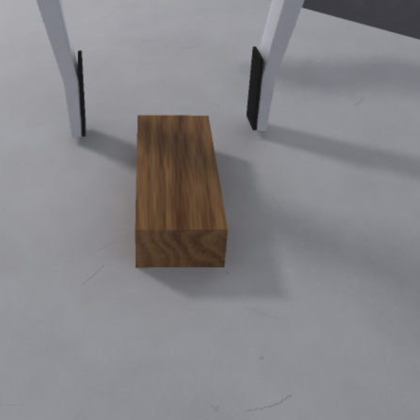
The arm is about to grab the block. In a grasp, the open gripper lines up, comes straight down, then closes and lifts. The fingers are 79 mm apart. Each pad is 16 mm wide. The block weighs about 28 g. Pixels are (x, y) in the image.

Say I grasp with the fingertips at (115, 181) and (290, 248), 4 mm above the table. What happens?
It's held firmly, and lifts cleanly.
